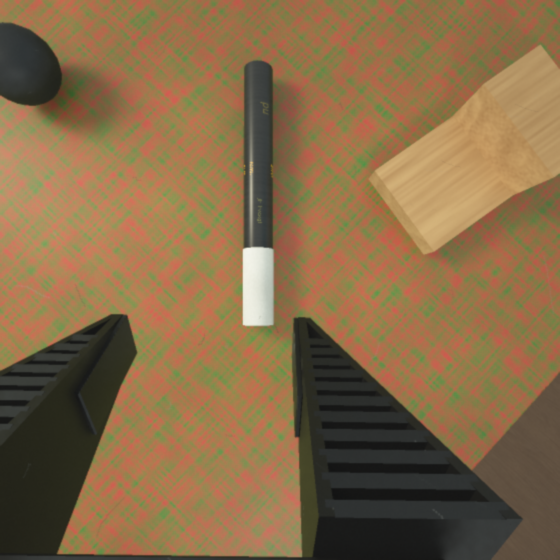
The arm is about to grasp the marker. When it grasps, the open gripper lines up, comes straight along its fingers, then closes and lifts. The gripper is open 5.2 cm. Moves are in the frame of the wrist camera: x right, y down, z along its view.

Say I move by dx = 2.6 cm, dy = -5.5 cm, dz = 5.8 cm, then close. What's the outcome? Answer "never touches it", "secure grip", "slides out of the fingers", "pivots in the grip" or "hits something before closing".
never touches it

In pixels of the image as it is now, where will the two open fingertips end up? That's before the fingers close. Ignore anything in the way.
[235, 203] and [340, 205]

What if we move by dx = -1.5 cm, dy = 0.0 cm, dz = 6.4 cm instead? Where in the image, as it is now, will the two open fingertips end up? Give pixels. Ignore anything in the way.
[155, 314] and [257, 316]

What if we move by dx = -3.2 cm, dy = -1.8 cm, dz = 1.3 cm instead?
[58, 277] and [202, 280]
